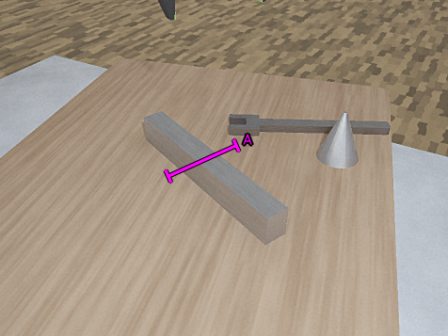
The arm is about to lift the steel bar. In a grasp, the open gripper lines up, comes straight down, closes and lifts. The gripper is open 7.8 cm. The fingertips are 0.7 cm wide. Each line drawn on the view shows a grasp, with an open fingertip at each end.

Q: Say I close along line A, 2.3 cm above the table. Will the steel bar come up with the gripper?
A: Yes.
